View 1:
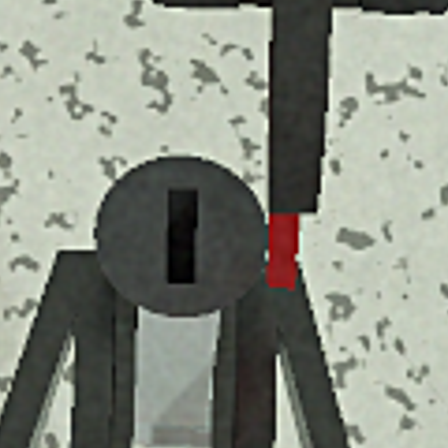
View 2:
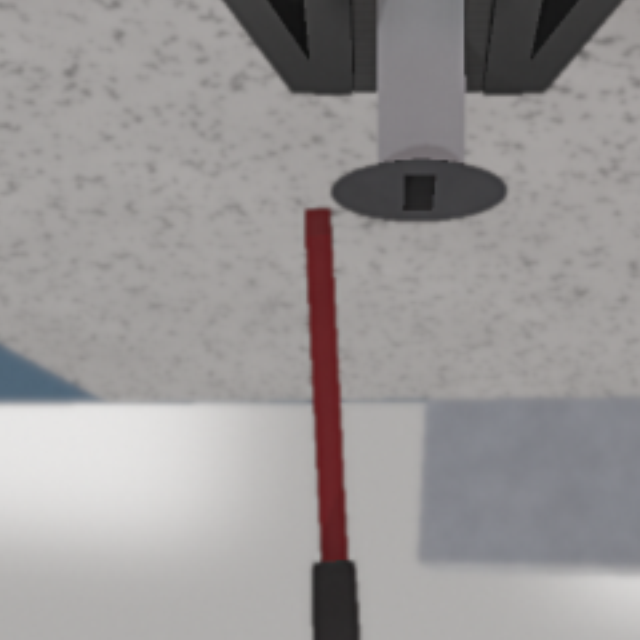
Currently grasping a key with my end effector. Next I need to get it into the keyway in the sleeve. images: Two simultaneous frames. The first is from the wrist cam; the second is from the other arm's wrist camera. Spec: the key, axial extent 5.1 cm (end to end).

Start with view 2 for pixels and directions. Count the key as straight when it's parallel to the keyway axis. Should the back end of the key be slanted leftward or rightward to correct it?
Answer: It should be slanted leftward.
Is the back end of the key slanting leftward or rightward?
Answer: It slants rightward.
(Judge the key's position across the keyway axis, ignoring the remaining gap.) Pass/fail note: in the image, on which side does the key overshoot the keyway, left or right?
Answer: Left
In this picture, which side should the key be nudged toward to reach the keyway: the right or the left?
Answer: It should be nudged toward the right.
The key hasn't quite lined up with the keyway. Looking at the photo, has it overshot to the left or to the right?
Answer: It has overshot to the left.
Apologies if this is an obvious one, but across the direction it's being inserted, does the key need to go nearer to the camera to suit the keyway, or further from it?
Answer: further
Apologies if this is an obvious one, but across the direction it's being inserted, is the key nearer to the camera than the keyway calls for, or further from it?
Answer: nearer
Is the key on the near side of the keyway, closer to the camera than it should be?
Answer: Yes
